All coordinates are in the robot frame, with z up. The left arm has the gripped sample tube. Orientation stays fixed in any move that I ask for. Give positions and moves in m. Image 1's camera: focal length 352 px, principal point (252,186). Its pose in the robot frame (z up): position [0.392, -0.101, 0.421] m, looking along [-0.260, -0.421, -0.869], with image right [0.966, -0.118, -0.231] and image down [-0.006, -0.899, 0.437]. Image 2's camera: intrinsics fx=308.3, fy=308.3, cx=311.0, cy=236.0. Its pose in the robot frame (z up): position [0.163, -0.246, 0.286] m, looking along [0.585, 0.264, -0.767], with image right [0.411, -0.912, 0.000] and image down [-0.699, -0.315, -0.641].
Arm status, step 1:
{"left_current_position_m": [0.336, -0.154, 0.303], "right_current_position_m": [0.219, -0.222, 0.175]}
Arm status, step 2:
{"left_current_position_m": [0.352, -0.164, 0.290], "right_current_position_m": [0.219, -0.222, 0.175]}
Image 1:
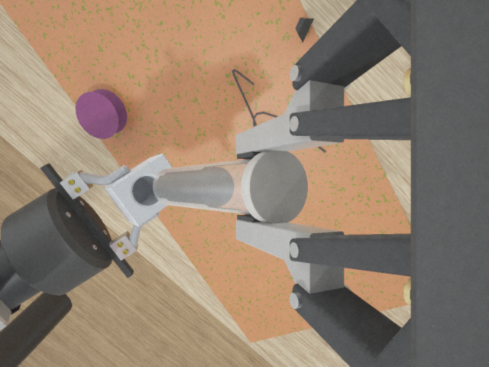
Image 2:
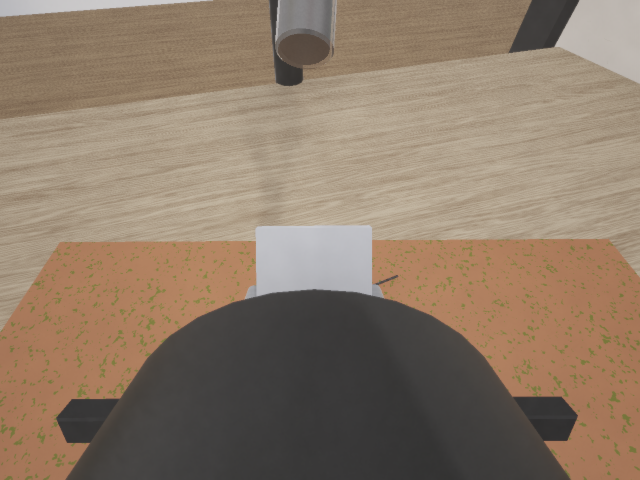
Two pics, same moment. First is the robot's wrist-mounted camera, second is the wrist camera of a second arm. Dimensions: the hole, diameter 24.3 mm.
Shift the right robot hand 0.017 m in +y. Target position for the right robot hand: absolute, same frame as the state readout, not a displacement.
[0.219, -0.205, 0.175]

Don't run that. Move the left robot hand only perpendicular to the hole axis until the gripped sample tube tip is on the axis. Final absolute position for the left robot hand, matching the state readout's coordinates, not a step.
[0.352, -0.167, 0.291]
